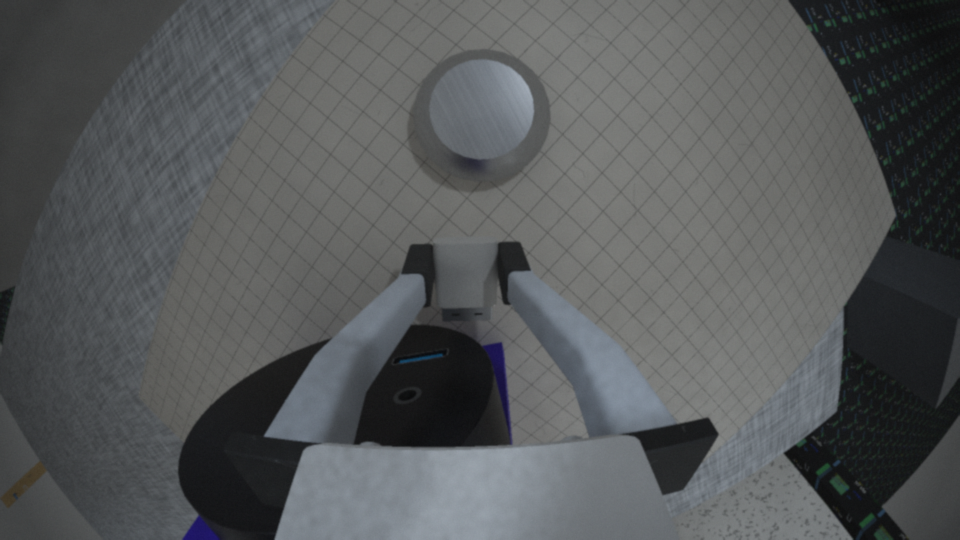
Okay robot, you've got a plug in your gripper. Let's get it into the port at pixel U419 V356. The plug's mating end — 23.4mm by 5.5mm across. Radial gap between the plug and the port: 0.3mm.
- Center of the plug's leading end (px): [467, 317]
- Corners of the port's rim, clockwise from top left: [395, 357], [448, 348], [446, 355], [391, 364]
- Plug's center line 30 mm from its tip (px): [465, 259]
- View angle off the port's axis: 65°
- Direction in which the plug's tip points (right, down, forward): [0.01, 0.90, 0.44]
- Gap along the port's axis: 3.9 mm
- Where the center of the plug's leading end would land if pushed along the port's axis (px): [469, 325]
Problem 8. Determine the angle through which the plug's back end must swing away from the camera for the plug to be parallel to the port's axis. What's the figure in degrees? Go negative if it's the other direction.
13
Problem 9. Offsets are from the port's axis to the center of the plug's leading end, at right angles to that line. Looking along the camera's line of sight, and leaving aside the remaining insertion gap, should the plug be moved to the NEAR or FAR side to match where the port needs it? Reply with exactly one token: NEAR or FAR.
NEAR
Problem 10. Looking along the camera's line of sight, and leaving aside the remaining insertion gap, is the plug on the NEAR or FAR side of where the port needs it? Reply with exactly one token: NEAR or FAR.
FAR
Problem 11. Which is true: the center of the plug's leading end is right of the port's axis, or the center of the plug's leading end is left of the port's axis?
Right
